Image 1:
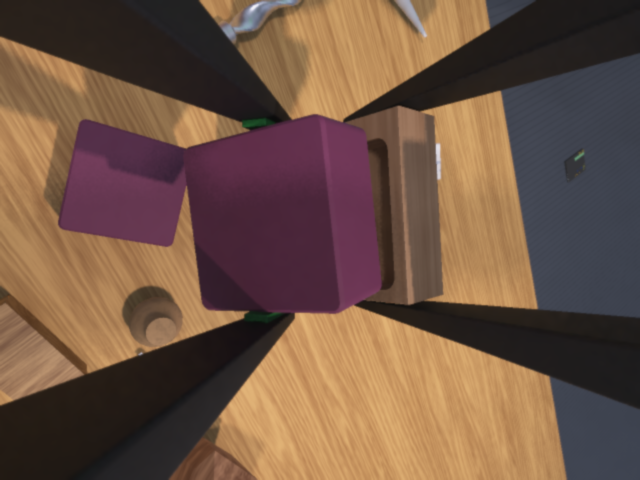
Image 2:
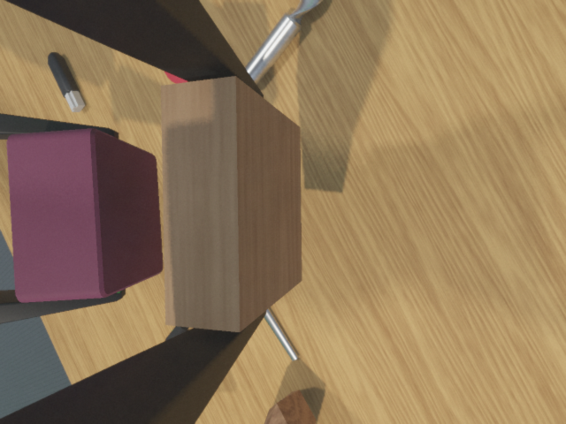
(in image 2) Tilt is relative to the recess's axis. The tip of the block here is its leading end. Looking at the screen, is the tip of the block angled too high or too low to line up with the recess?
Too high
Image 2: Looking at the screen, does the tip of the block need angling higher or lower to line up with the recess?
Lower
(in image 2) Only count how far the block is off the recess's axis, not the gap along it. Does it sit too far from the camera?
No.
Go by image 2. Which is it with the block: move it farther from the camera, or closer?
Move it farther from the camera, 12 mm.
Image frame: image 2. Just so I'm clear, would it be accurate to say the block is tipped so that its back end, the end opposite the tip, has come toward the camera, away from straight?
Yes
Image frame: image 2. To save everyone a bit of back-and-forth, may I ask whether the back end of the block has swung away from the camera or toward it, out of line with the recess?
Toward
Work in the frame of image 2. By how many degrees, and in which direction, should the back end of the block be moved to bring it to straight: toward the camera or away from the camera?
16°, away from the camera
